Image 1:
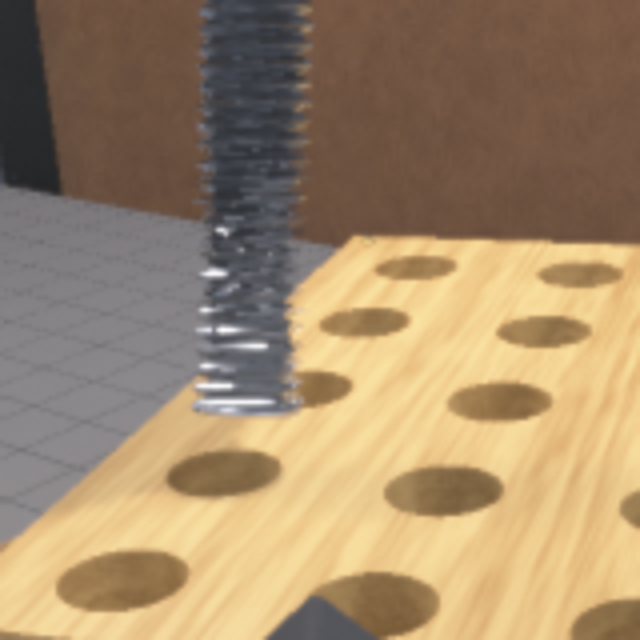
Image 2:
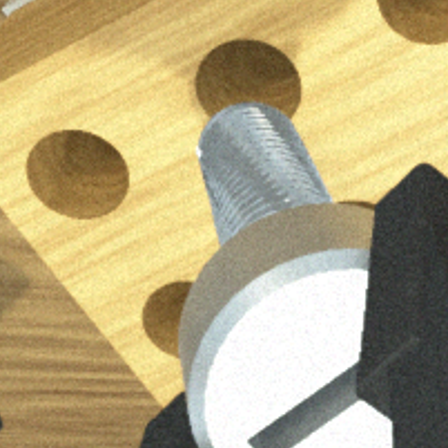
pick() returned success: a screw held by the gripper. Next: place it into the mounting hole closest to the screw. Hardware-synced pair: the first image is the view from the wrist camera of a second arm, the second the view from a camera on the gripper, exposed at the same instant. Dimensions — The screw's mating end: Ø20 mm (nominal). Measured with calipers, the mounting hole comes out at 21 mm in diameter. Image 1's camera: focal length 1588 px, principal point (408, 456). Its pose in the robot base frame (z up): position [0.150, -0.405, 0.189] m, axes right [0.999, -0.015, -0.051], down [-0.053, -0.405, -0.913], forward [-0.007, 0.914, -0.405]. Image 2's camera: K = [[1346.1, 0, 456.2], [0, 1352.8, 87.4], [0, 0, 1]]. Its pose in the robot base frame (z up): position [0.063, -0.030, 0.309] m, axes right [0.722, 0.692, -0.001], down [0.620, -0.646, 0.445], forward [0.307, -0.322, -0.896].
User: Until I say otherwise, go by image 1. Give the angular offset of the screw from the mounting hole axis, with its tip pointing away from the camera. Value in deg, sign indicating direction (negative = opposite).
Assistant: -16
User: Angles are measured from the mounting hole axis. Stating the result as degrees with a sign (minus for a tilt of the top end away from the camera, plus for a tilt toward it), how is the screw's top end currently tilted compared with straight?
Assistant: -16°
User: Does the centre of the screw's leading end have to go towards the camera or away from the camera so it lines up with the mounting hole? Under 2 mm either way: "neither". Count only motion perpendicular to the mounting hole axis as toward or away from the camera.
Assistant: Away
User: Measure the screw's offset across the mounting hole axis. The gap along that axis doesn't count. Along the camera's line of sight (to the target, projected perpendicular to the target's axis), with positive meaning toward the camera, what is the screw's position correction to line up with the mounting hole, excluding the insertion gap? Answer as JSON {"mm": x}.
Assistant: {"mm": -4.4}
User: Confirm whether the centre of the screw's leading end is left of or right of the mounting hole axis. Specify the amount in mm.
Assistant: Right, 5.0 mm
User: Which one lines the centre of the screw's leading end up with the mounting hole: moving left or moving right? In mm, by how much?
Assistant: Left, 5.0 mm
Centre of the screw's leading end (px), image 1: (246, 413)
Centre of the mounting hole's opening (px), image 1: (223, 472)
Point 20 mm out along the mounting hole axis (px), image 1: (212, 369)
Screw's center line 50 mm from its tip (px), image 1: (253, 122)
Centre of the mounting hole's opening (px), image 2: (248, 87)
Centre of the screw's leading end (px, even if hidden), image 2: (248, 148)
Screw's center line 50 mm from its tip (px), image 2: (288, 255)
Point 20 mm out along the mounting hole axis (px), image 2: (233, 136)
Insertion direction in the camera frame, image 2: [0.00, -0.45, 0.90]
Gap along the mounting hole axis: 12.8 mm
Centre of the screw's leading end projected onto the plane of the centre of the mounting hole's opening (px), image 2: (257, 117)
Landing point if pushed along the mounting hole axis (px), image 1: (253, 479)
